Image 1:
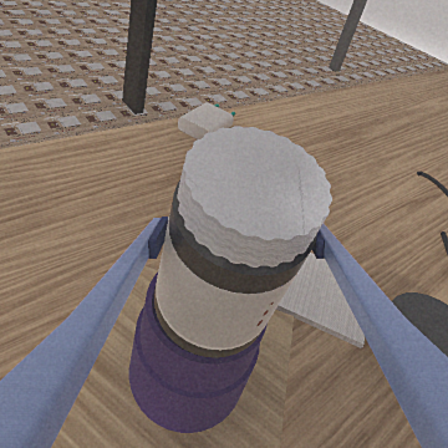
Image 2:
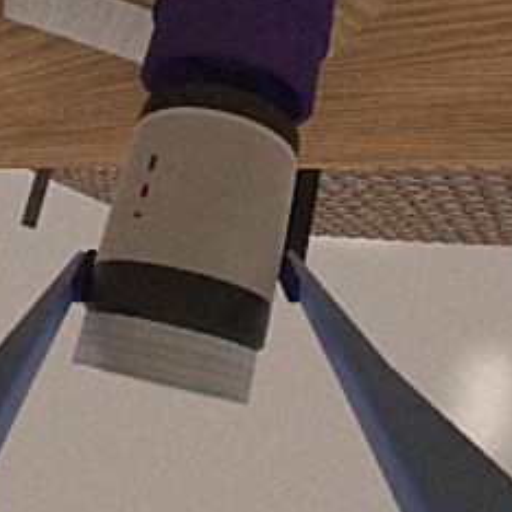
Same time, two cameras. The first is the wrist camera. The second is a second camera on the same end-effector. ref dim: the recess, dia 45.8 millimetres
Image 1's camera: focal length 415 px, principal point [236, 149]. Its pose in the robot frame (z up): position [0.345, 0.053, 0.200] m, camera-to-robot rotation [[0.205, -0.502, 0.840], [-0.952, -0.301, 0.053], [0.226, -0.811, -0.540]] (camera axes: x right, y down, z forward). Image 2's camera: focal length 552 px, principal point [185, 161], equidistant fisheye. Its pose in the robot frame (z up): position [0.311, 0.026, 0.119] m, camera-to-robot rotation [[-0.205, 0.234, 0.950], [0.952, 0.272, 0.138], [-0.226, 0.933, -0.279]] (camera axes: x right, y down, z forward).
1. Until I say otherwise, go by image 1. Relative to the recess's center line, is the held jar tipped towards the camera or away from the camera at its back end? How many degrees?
8.2 degrees towards

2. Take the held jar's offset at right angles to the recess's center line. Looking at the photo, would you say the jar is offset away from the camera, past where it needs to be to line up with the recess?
No
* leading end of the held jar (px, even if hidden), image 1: [211, 300]
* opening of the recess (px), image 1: [208, 302]
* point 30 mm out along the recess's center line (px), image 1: [223, 253]
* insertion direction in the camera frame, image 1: [-0.23, 0.81, 0.54]
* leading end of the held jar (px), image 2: [221, 124]
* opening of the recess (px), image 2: [225, 96]
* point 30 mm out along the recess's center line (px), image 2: [203, 195]
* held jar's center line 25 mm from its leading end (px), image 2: [201, 210]
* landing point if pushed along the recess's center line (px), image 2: [229, 86]
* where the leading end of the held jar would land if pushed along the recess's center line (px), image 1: [205, 318]
